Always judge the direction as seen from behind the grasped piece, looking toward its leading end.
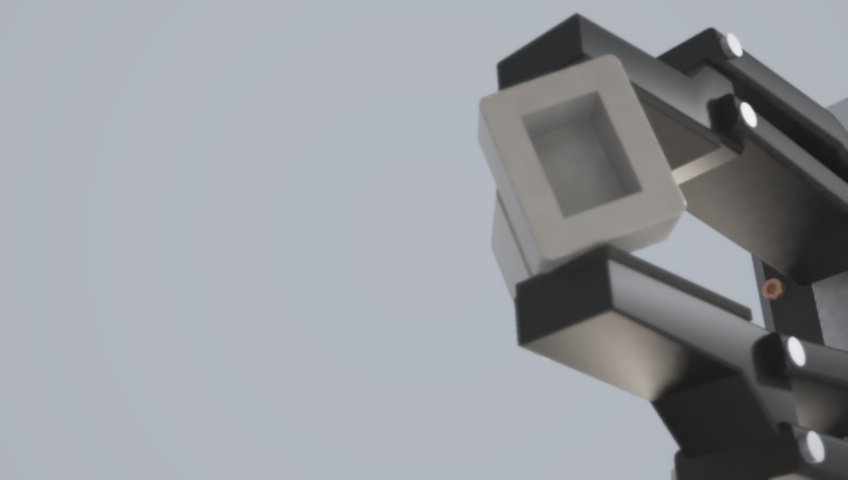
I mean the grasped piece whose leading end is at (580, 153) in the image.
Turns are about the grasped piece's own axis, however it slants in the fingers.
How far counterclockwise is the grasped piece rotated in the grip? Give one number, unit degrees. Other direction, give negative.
-18
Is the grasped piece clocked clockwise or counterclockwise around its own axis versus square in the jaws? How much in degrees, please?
Clockwise, 18 deg
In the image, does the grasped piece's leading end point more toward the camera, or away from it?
Toward
